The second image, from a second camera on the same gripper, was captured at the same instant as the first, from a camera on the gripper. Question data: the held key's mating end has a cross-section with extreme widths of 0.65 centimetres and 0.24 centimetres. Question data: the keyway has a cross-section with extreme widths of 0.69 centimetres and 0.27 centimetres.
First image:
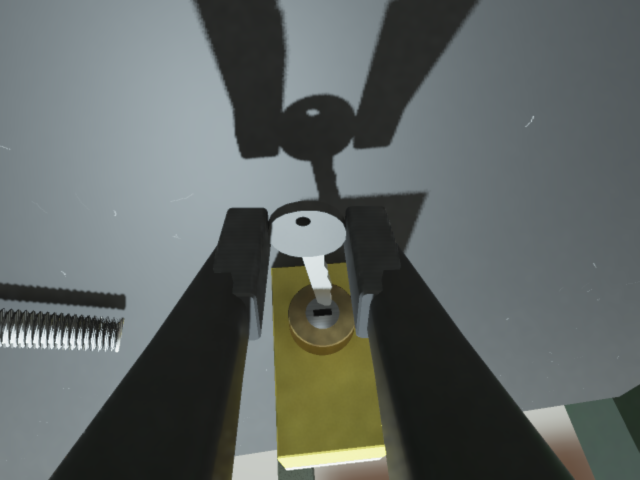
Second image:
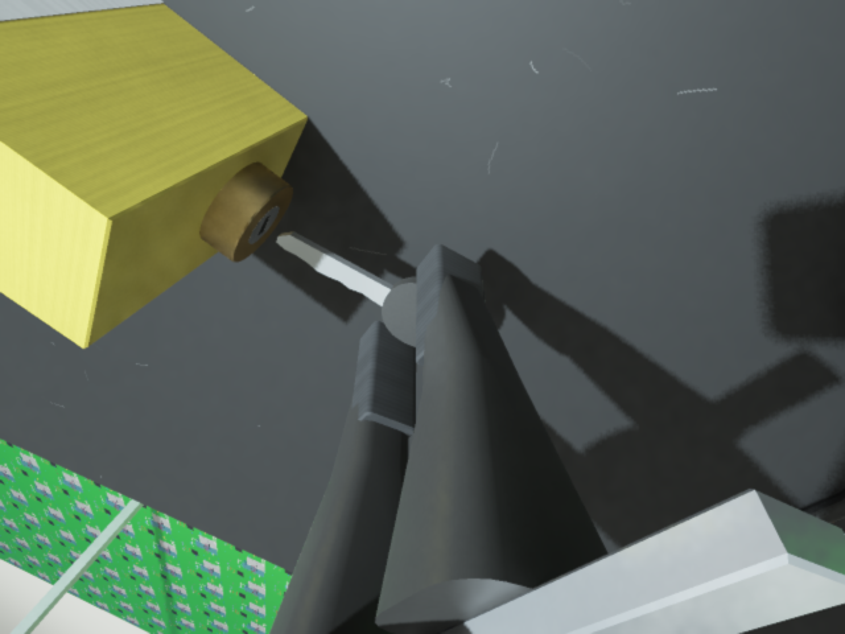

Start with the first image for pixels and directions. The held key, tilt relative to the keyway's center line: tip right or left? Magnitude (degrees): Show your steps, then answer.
Tip at (327, 302)
50 mm back along its center line: (303, 216)
If it were straight, that would be at (334, 219)
The difference has a component of 31.6 px left
At about 3.91 px/mm, that's 31.6 / 3.91 = 8.1 mm
Its rear end leans asin(8.1 / 50) = 9° that way, so its tip points right
So: Right, 9 degrees
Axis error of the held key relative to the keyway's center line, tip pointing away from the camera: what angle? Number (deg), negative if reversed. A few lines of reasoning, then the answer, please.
If it were straight, the held key would be seen about 25° from end-on
It's seen about 27° from end-on
Its rear end leans 27 - 25 = 2° away from the camera, so its tip points towards the camera
So: -2
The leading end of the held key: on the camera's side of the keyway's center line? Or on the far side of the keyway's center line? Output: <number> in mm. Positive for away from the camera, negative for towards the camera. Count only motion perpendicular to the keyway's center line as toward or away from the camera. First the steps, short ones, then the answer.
The first image: tip at (327, 302), keyway at (322, 312)
The second image: tip at (279, 237), keyway at (264, 225)
Let g be the gap along the axis, d the offset away from the first image's camera, and s the offset to the right in the first image
s ≈ 1.5 mm
In the first image it looks 3.7 mm out along the axis: 0.39 g + 0.92 d - 0.01 s = 3.7
In the second image it looks 5.0 mm out along the axis: 0.97 g + 0.2 d + 0.12 s = 5.0
Solving: g = 4.5 mm, d = 2.1 mm
So: 2.1
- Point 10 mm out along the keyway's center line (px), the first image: (323, 301)
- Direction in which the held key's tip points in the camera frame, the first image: [0.14, 0.57, 0.81]
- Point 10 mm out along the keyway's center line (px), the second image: (294, 248)
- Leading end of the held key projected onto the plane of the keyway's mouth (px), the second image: (265, 227)
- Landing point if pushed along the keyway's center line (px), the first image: (327, 307)
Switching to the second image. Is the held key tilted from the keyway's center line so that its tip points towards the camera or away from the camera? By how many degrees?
Away, 4 degrees
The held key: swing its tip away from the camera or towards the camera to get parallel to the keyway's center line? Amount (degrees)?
Towards, 4 degrees
